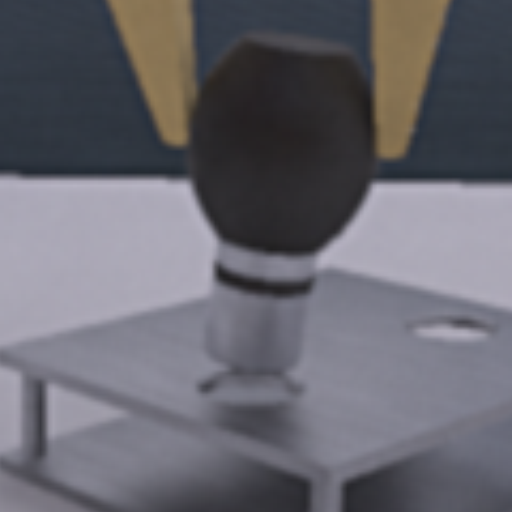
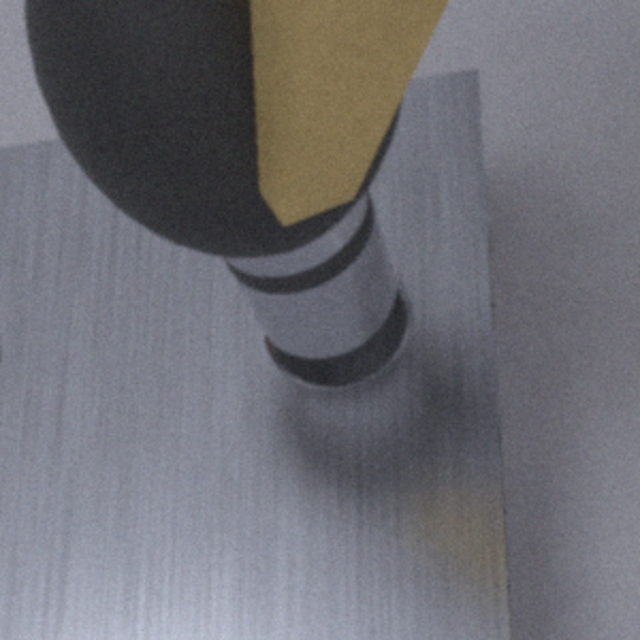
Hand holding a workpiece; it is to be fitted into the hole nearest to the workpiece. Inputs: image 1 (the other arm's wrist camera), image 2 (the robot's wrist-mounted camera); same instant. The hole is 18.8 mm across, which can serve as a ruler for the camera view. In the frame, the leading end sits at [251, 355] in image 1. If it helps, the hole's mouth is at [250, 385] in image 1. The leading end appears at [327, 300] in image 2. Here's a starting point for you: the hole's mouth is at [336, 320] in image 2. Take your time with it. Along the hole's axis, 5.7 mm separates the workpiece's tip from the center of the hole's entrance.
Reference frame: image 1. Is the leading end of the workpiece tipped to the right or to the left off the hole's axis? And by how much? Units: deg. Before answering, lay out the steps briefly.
Leading end at [251, 355]
50 mm back along its center line: [291, 89]
If it were straight, that would be at [256, 84]
The difference has a component of 35.5 px to the right
At about 5.67 px/mm, that's 35.5 / 5.67 = 6.3 mm
Its upper end leans asin(6.3 / 50) = 7° that way, so its leading end points to the left
=> Left, 7°
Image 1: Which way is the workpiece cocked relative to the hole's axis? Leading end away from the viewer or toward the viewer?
Away
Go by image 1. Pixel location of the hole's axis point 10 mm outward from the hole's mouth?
[251, 333]
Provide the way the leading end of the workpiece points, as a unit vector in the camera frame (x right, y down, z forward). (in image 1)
[-0.14, 0.96, 0.24]
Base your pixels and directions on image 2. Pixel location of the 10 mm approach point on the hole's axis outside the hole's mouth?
[322, 282]
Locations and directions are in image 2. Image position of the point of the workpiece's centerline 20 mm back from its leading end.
[283, 196]
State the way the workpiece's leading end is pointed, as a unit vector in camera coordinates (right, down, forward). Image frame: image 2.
[0.31, 0.40, 0.86]
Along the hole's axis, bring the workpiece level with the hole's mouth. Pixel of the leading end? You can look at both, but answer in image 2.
[335, 321]
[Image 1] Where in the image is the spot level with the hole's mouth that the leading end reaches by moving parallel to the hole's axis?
[250, 385]
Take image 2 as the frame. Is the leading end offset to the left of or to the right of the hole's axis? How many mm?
Left, 0.2 mm
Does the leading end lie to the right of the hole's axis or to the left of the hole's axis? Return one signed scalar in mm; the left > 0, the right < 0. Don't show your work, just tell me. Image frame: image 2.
0.2
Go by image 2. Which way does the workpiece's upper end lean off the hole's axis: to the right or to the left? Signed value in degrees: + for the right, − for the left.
-1
